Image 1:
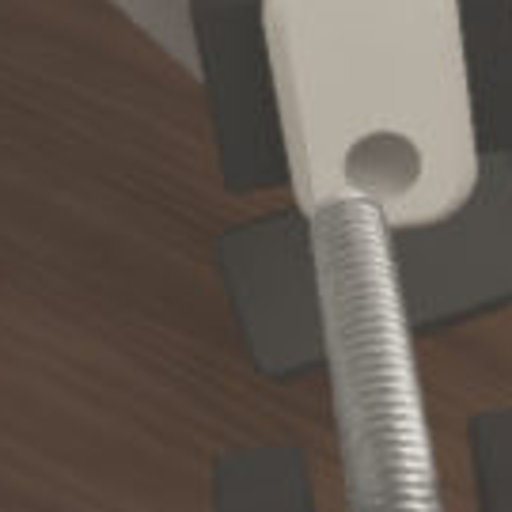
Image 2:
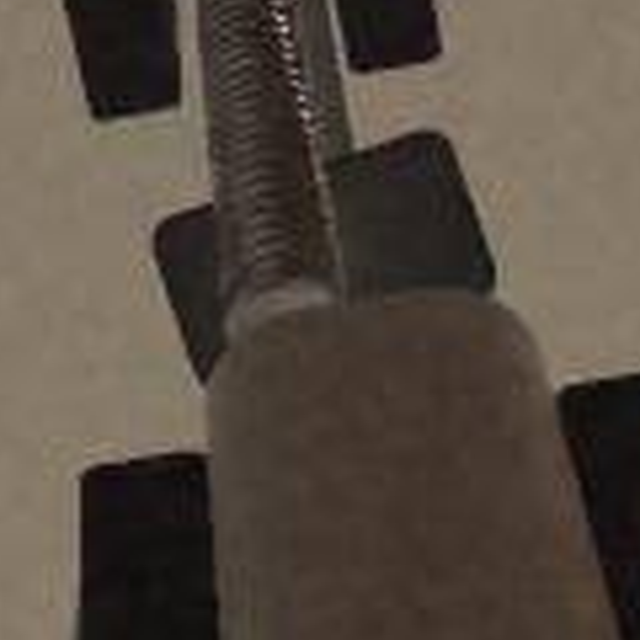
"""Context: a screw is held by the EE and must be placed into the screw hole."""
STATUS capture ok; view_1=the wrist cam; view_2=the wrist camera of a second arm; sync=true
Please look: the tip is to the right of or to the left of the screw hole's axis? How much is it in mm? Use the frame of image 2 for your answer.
4.5 mm left

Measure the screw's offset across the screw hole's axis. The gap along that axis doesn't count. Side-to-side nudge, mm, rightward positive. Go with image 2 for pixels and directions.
4.5 mm

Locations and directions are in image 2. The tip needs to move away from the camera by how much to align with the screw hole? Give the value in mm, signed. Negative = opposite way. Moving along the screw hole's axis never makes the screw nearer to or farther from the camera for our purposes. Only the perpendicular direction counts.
-0.7

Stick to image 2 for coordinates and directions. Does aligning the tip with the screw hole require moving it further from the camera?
No

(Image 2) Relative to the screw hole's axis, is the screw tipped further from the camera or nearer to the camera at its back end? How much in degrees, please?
7° nearer

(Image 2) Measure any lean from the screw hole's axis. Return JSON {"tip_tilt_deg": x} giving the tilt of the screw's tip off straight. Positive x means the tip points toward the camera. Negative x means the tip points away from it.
{"tip_tilt_deg": -7}

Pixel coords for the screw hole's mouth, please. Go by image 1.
[382, 166]

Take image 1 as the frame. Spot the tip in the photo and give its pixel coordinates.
[347, 219]

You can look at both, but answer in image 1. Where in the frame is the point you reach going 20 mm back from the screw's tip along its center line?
[369, 346]

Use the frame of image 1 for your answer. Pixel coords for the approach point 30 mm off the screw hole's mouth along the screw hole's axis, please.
[412, 315]

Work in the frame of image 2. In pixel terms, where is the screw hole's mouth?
[375, 411]

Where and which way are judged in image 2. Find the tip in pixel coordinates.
[288, 330]

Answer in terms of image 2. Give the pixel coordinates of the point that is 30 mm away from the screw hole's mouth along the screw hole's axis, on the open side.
[334, 166]

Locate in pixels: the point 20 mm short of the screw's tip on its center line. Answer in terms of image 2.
[265, 146]

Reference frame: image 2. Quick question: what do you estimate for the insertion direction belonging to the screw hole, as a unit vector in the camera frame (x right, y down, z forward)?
[0.09, 0.60, -0.80]

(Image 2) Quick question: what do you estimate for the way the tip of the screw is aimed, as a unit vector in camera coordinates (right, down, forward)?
[0.10, 0.69, -0.72]

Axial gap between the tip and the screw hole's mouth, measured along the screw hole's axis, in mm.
11.3 mm

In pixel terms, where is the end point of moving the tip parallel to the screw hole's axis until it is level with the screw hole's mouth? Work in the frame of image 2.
[300, 432]

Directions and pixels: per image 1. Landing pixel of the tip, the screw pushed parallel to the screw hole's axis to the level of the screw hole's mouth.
[339, 168]

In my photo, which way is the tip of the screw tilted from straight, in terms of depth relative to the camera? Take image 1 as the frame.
Toward the camera
